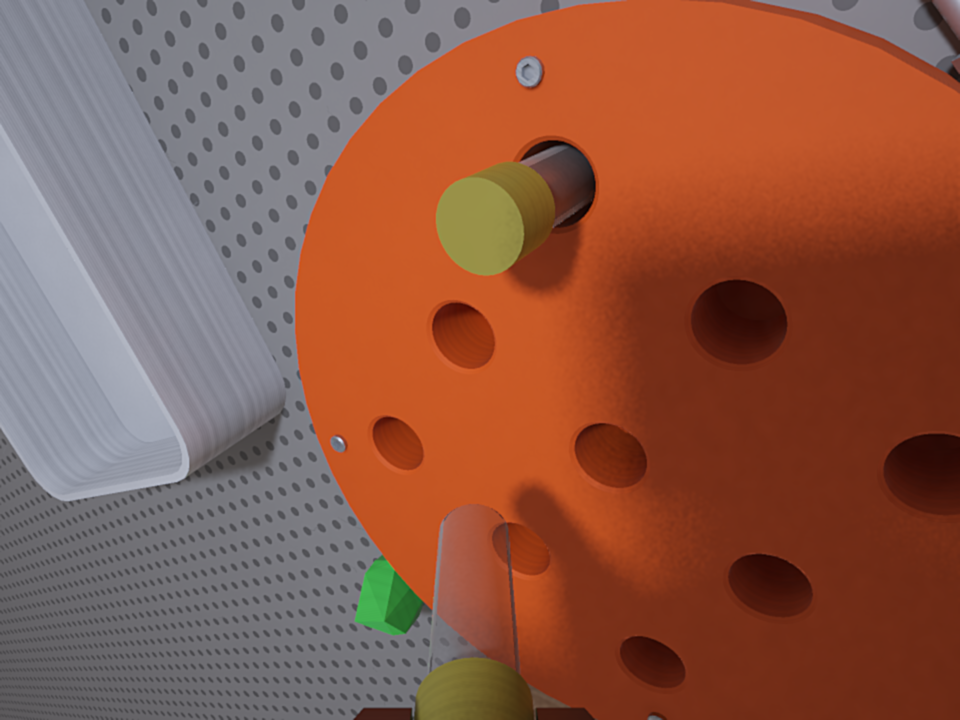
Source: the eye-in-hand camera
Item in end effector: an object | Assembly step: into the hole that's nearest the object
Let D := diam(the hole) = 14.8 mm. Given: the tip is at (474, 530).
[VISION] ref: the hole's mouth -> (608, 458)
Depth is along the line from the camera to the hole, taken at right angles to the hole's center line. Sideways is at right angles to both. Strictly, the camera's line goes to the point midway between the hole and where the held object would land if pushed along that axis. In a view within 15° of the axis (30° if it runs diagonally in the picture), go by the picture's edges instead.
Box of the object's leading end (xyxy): [443, 504, 505, 557]
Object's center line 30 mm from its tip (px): (474, 668)
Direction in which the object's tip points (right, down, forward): [0.00, -0.34, 0.94]
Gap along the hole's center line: 31.2 mm
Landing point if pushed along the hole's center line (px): (549, 436)

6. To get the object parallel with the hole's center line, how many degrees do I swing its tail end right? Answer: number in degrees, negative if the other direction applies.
-22

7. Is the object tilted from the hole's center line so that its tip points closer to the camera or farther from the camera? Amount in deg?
Farther, 21°

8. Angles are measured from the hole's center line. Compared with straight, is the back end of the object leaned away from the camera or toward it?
Toward the camera
